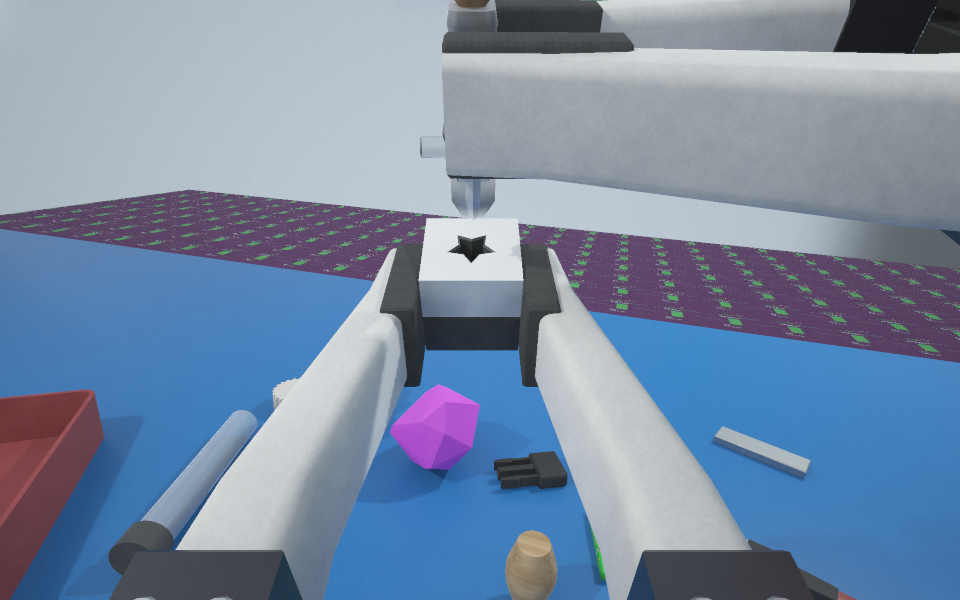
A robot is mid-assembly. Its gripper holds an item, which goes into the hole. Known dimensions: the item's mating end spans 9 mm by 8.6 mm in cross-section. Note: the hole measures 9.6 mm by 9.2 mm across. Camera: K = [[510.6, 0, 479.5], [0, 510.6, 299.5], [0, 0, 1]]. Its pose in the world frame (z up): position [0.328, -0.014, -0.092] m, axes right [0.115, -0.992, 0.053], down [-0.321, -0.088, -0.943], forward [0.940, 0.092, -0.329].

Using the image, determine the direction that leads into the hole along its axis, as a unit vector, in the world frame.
[0.42, 0.00, -0.91]
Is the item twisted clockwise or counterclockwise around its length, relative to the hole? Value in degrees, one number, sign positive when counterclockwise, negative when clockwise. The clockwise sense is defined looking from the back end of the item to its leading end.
0
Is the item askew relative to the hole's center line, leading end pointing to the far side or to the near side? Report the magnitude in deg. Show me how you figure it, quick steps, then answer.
If it were straight, the item would be seen about 56° from end-on
It's seen about 59° from end-on
Its back end leans 59 - 56 = 3° to the far side, so its leading end points to the near side
=> 3° to the near side
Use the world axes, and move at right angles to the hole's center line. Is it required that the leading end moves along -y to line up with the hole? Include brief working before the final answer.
Move right ≈ -0.5 mm, along [0.13, -0.99, 0.06]
Move to the far side ≈ 2.3 mm, along [0.90, 0.14, 0.41]
y: -0.5 × -0.99 + 2.3 × 0.14 = 0.8 mm
=> No
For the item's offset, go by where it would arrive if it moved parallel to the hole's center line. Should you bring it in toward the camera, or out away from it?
Out away from it
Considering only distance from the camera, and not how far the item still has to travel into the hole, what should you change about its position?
Move it farther from the camera
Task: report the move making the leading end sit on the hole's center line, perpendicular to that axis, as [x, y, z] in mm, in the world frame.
[2.0, 0.8, 0.9]
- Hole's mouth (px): (471, 247)
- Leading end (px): (473, 214)
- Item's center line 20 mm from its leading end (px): (472, 123)
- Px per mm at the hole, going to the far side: 2.6
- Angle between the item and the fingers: 90°
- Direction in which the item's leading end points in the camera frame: [0.00, 0.76, 0.65]
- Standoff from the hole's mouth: 10.7 mm
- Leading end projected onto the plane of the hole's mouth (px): (473, 253)
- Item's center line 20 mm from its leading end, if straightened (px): (472, 125)
